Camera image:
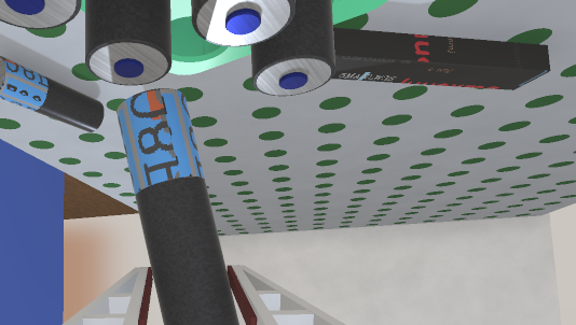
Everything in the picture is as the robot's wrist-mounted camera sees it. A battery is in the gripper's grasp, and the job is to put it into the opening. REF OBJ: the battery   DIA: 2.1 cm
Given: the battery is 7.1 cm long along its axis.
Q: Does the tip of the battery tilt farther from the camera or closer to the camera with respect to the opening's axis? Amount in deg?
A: closer, 1°
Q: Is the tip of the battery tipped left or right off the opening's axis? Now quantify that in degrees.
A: left, 12°
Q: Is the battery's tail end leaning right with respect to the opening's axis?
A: yes
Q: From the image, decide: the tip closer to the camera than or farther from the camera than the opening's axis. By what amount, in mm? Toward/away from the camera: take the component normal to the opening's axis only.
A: closer, 0.9 mm
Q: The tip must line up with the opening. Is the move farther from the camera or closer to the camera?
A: farther
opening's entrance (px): (192, 41)
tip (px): (150, 105)
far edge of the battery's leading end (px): (152, 119)
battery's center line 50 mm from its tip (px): (188, 268)
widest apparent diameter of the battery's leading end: 70 px
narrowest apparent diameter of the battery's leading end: 30 px
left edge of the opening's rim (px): (157, 42)
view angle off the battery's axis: 66°
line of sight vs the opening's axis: 58°
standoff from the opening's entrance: 20.5 mm
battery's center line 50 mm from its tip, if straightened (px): (153, 272)
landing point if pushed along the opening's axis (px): (149, 40)
